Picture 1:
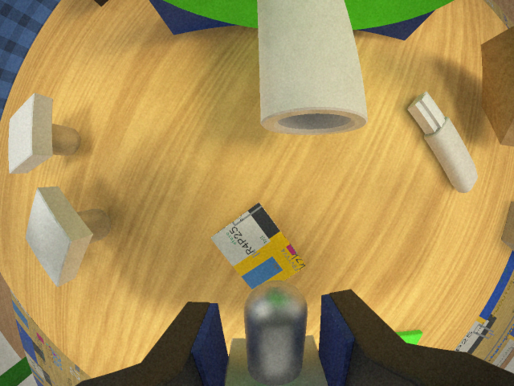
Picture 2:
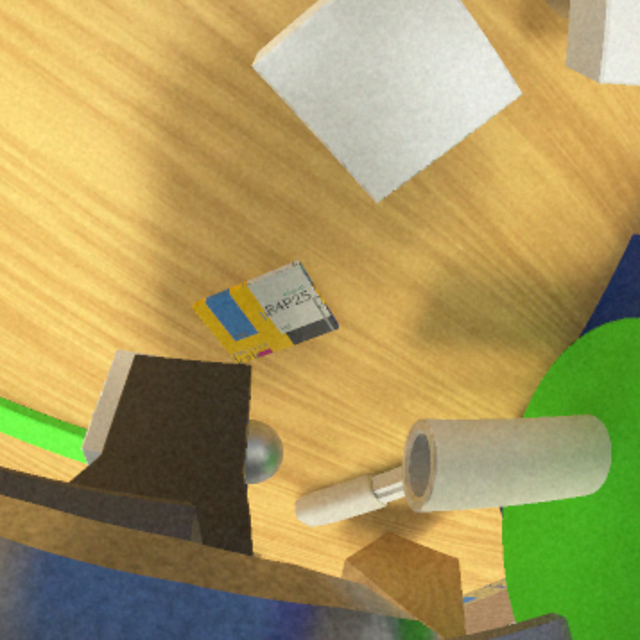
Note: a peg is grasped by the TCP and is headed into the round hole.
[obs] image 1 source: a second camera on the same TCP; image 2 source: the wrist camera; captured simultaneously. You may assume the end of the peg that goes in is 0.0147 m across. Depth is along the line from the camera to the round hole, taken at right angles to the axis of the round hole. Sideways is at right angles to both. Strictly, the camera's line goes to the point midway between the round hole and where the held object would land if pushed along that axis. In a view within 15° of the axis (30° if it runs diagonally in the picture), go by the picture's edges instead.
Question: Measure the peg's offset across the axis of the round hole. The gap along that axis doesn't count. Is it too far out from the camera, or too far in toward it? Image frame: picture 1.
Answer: Too far in toward the camera, 6 mm.

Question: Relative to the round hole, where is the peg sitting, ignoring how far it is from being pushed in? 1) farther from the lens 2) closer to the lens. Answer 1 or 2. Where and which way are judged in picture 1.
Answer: 2
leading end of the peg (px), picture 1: (275, 284)
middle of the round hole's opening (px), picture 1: (314, 125)
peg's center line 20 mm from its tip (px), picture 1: (275, 349)
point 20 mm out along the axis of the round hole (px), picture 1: (316, 214)
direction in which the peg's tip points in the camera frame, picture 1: [-0.03, -1.00, -0.07]
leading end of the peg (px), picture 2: (282, 454)
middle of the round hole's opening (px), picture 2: (416, 465)
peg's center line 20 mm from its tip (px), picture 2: (191, 444)
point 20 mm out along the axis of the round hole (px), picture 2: (338, 463)
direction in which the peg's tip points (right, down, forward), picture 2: [0.99, 0.12, 0.04]
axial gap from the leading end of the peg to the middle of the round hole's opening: 35 mm
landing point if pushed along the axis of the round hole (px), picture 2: (432, 460)
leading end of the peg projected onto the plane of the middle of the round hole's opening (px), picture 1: (273, 119)
